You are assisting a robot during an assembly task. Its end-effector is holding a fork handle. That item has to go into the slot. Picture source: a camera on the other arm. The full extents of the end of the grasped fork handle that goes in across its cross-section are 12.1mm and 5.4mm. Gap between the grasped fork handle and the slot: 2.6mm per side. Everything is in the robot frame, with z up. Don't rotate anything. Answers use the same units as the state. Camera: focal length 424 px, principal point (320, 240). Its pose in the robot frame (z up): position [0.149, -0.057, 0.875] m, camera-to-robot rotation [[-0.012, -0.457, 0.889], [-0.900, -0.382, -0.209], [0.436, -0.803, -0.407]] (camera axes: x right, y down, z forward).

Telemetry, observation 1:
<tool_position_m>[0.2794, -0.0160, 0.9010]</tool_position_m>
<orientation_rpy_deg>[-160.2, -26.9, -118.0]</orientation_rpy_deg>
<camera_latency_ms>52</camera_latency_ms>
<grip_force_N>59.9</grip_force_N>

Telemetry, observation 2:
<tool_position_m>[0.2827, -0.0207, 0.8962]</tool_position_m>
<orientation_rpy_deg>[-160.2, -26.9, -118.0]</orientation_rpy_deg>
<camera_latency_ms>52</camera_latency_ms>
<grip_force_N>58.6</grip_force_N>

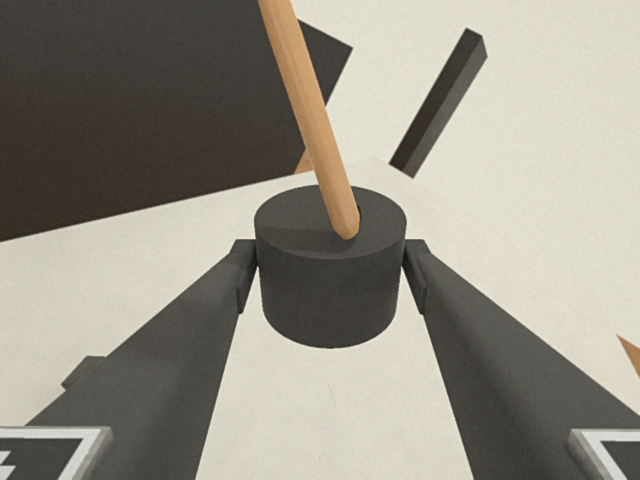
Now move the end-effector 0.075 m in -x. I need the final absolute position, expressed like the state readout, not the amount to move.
[0.2077, -0.0207, 0.8962]
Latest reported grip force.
58.6 N
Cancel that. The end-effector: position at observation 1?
[0.2794, -0.0160, 0.9010]
